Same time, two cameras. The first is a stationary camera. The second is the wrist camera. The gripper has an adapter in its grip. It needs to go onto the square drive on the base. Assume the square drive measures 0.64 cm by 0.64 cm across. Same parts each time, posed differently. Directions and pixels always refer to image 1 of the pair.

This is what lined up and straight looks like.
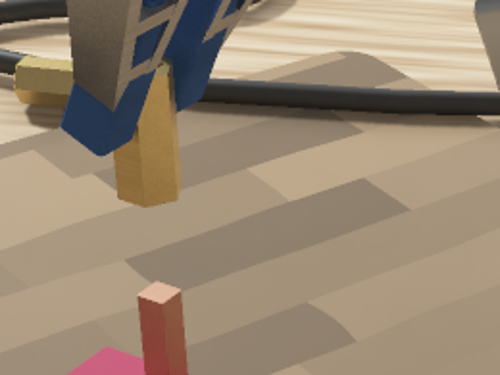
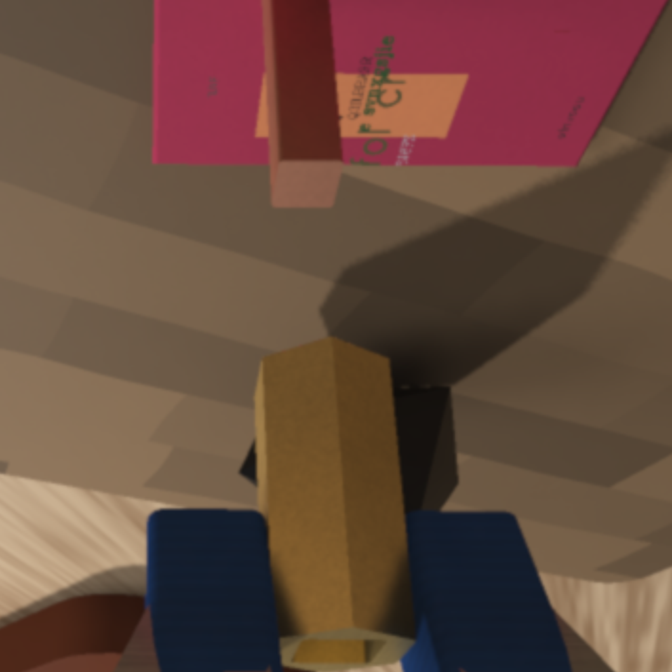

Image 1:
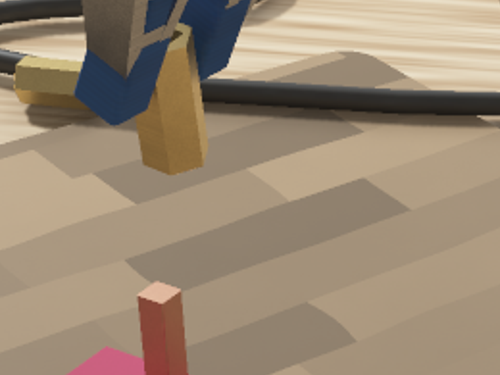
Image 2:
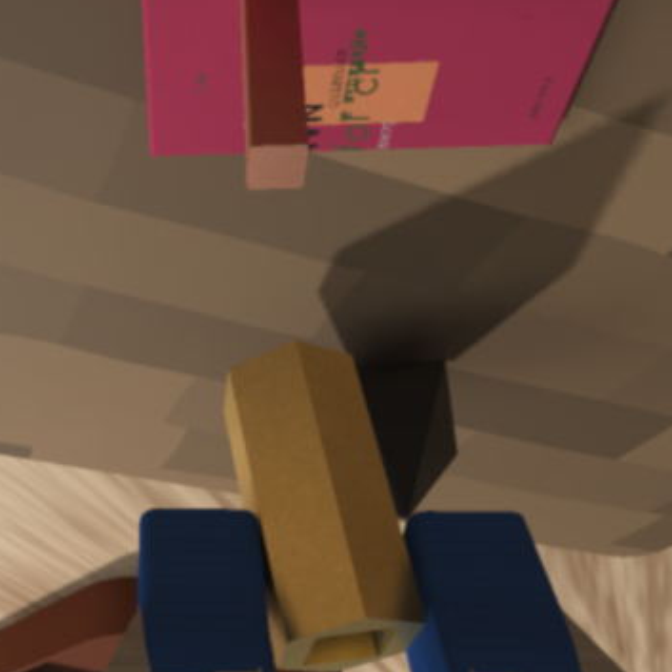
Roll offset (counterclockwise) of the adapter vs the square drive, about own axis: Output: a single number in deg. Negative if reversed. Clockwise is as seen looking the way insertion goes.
-2.6

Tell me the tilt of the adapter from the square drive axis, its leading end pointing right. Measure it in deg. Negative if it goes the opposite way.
+3.6

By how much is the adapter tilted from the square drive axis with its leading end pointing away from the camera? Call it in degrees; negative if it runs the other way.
+8.3

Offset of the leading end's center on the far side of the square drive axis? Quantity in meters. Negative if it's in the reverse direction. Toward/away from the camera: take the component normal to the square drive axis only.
-0.003

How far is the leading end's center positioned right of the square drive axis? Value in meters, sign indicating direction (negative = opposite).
+0.005
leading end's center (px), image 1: (176, 156)
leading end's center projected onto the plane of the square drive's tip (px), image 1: (187, 298)

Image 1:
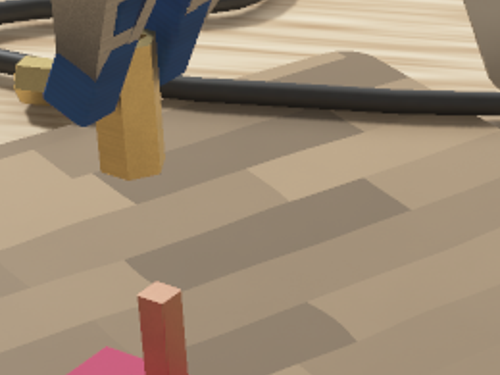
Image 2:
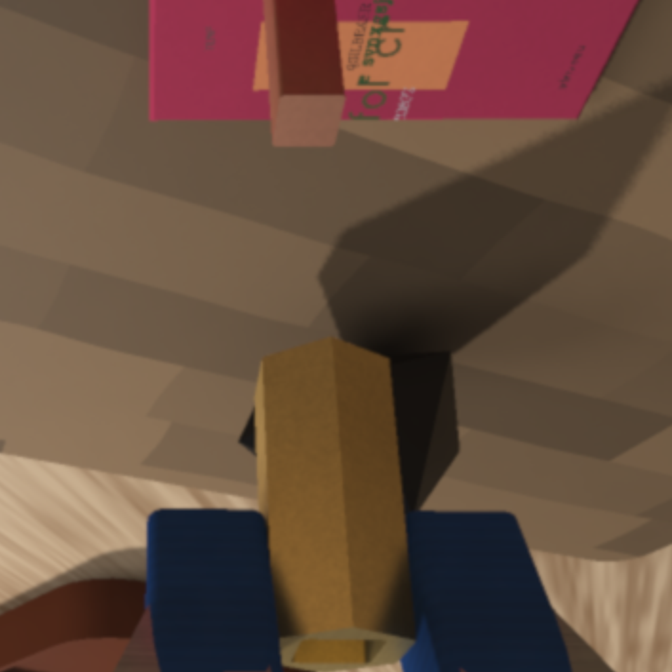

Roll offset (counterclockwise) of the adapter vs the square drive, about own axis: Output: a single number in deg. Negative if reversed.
0.0

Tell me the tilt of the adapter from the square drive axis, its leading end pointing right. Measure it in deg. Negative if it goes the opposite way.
-0.3

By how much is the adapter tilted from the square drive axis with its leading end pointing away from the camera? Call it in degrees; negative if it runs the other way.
-0.6

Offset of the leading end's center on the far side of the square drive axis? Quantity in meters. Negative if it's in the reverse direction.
+0.002

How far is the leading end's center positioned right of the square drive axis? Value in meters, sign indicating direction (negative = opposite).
-0.003
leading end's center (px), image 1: (133, 166)
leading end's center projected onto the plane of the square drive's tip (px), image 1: (144, 287)

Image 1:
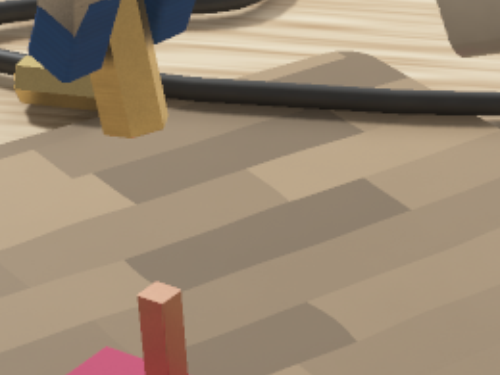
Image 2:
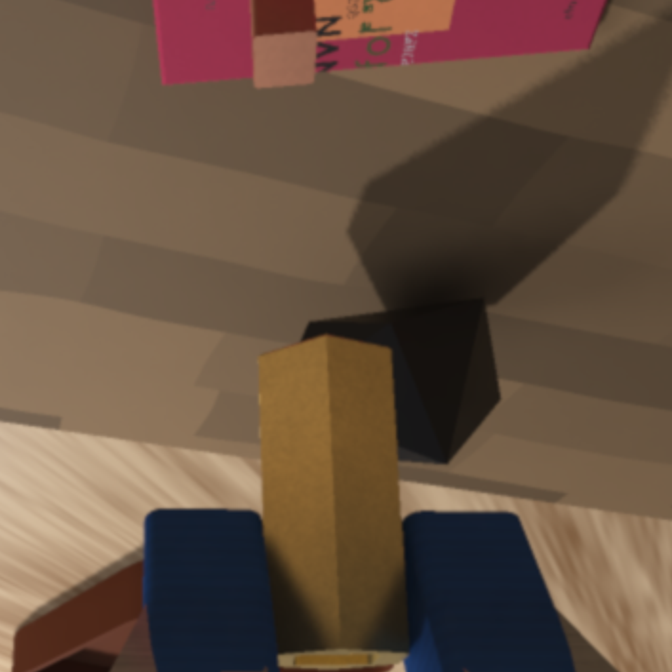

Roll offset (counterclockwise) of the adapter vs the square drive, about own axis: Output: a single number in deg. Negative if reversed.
+0.8

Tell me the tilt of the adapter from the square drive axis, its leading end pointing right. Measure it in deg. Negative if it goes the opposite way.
+6.7

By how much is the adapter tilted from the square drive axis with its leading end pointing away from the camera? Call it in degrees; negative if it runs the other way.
-6.1

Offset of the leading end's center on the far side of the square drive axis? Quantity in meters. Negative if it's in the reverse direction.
-0.001

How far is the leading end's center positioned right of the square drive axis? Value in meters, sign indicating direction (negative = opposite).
-0.001
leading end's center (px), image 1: (136, 126)
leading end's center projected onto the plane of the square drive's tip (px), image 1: (152, 295)

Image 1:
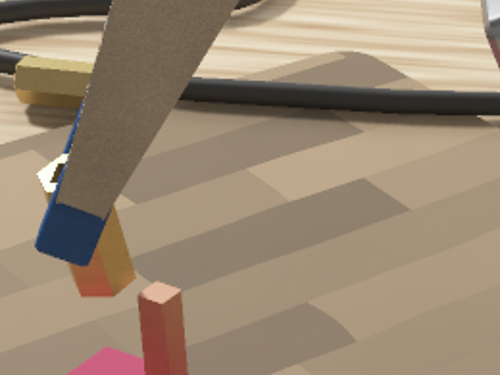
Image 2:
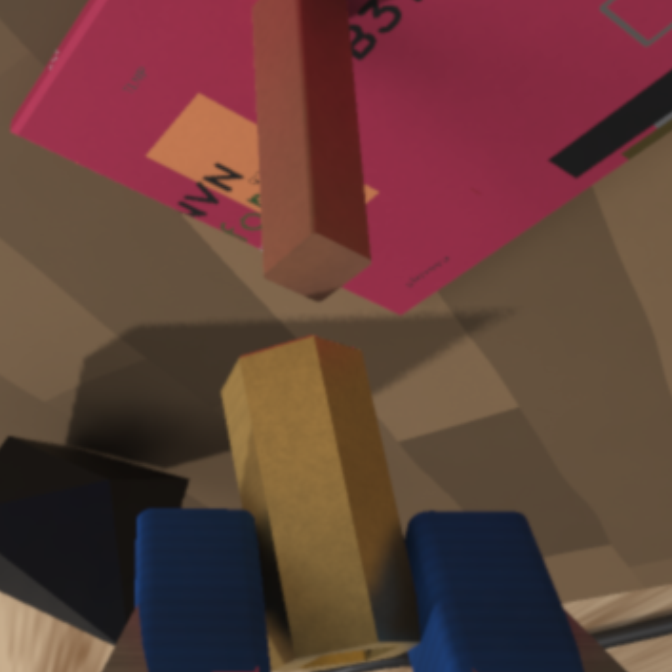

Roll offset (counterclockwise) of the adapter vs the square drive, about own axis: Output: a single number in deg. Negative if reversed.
+23.5

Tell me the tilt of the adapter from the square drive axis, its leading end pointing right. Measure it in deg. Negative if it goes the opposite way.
+8.7

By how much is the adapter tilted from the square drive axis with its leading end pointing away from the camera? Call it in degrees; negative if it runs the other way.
+8.0

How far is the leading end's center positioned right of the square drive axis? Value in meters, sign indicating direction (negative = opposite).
-0.010
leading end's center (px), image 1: (104, 279)
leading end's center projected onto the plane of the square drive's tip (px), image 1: (106, 290)
